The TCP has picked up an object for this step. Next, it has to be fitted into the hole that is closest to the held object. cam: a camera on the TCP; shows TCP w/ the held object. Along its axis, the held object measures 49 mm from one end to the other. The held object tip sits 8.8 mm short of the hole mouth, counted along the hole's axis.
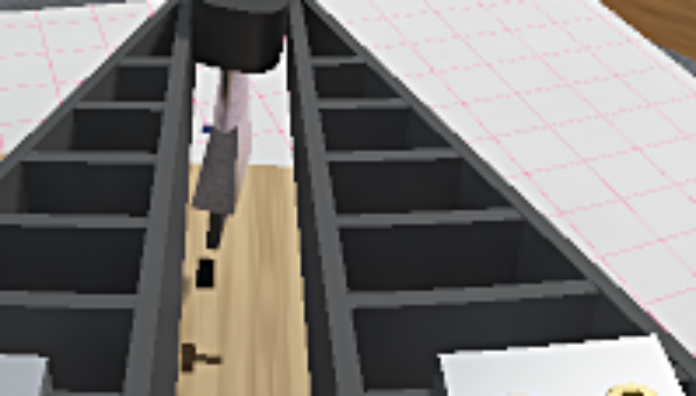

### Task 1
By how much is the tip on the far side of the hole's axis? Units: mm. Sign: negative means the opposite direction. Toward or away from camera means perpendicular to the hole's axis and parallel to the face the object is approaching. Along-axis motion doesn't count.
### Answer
-0.7

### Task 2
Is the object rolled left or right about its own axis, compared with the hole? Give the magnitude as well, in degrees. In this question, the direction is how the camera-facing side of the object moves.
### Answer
Can't tell exactly from this view: somewhere between 35.0° left and 4.0° left. I'd look again from closer, or from another side.

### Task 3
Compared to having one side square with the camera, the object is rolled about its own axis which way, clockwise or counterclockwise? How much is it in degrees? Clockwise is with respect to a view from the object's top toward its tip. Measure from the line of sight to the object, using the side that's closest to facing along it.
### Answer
Hard to tell from this view: probably between 13.0° clockwise and 18.0° counterclockwise. A closer look or another angle would help.

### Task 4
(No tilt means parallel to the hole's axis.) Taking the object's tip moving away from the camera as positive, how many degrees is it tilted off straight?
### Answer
5.1°

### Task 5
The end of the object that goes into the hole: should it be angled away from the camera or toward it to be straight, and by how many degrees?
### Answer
Toward the camera, 5.1°

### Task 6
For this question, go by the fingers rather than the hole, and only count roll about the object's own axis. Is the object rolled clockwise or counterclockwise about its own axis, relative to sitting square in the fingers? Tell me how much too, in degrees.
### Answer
Hard to tell from this view: probably between 22.0° clockwise and 9.0° counterclockwise. I'd look again from closer, or from another side.

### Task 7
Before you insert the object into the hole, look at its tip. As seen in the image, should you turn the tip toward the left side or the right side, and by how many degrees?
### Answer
The right side, 3.2 degrees
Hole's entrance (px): [205, 273]
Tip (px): [215, 236]
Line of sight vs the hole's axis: 49.1°
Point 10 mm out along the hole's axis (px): [207, 227]
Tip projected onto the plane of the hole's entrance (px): [214, 276]
